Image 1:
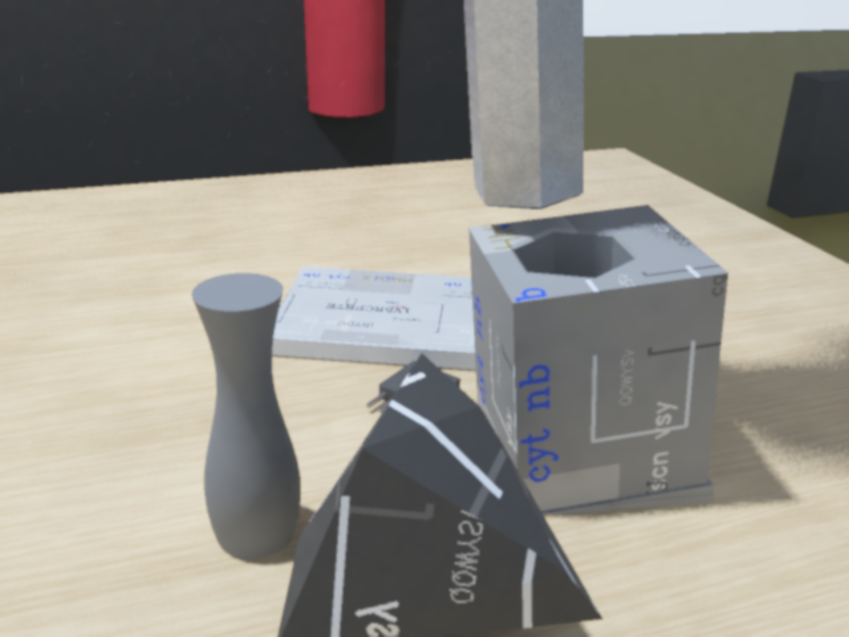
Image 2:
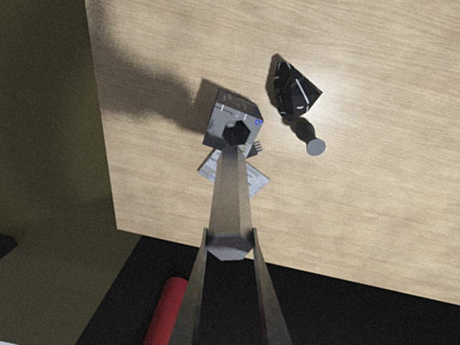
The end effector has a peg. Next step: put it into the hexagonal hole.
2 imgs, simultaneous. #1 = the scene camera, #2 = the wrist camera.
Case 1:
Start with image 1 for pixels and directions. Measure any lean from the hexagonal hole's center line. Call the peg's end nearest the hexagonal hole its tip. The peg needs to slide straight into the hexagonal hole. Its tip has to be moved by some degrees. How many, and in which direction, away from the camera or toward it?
2 degrees, away from the camera.
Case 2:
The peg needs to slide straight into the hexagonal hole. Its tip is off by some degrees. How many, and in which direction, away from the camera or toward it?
2 degrees, toward the camera.
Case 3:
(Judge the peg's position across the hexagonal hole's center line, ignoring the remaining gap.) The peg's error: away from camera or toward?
Away from the camera.
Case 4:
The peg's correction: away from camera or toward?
Toward the camera.
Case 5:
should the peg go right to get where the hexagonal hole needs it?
yes
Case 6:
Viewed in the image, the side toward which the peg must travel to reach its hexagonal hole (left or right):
Right
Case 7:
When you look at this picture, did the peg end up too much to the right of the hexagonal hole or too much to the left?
left
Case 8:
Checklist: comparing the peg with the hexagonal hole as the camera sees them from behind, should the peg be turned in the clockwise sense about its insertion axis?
No
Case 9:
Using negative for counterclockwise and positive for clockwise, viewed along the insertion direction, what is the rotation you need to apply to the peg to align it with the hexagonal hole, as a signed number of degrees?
-3°
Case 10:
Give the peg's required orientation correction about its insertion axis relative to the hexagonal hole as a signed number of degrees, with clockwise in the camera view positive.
-3°
